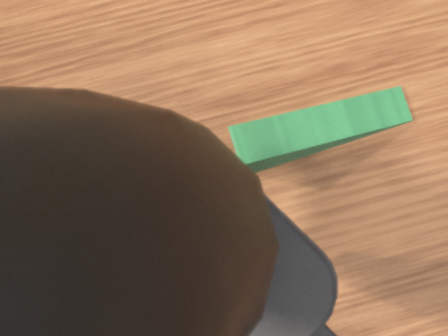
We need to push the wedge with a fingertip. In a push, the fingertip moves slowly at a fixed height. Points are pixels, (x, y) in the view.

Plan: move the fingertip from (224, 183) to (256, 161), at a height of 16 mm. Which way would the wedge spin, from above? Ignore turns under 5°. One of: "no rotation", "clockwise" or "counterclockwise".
no rotation

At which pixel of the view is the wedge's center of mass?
(301, 133)

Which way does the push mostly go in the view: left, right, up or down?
right
